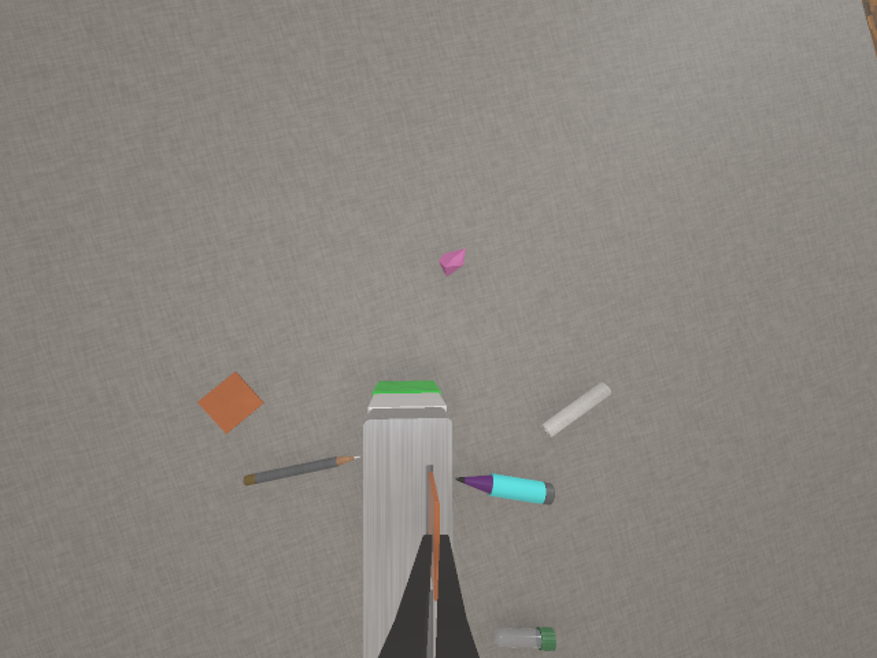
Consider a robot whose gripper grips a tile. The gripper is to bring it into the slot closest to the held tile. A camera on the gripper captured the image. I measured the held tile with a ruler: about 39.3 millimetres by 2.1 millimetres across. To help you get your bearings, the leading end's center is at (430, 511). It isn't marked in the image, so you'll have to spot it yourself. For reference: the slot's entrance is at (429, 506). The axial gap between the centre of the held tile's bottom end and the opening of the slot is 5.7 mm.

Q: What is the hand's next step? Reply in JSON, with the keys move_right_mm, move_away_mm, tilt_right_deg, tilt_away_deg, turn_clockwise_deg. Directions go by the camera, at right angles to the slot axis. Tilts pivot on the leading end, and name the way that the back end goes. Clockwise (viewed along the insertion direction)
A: {"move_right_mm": 0.0, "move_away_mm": 0.0, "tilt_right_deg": 0, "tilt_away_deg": 0, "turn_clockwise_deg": 0}
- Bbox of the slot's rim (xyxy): [426, 466, 432, 546]
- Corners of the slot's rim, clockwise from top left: (426, 466), (432, 466), (432, 545), (426, 546)
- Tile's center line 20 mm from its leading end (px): (433, 531)
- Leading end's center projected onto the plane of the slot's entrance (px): (429, 506)
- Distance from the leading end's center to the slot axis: 0 mm
